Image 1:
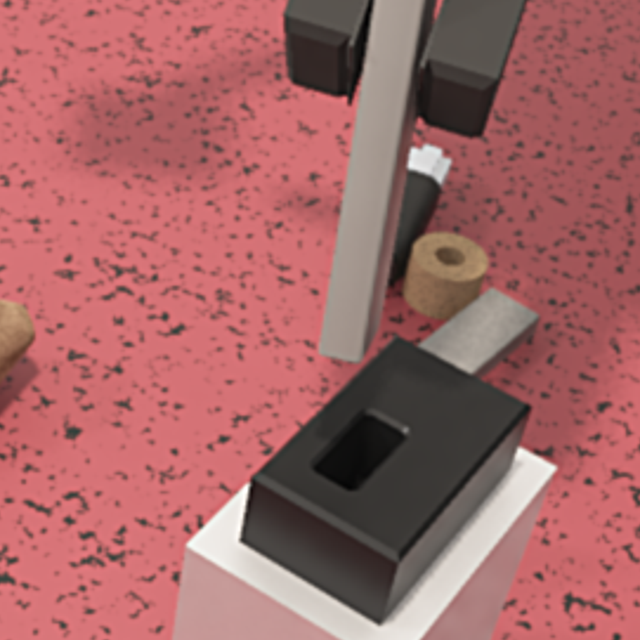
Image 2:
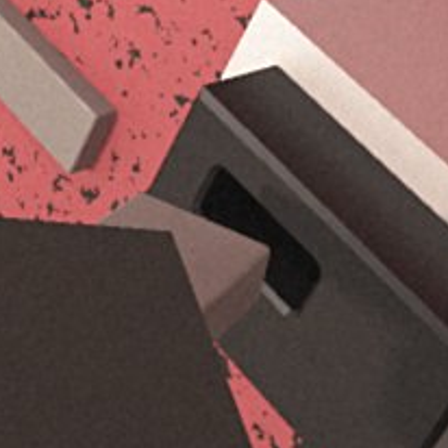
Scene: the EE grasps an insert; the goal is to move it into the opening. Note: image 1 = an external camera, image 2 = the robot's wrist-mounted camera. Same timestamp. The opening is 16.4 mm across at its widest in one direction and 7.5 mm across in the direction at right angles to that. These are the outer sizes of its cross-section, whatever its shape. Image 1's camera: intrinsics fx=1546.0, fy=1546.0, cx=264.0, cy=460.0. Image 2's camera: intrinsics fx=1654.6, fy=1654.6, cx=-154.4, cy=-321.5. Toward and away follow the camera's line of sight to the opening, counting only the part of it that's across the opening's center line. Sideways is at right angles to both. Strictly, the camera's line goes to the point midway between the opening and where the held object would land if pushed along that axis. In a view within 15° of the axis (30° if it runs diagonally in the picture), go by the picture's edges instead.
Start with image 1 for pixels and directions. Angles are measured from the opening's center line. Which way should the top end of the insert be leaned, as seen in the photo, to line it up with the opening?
Right

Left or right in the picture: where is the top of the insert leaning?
Left

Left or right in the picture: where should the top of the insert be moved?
Right

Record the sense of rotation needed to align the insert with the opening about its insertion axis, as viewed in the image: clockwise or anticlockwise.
clockwise

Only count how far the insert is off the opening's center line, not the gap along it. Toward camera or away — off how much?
4 mm away from the camera.

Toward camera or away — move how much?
4 mm toward the camera.

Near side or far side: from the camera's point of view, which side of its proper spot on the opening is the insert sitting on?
Far side

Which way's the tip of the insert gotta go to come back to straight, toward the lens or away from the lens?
Away

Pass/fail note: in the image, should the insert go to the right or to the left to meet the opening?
To the right
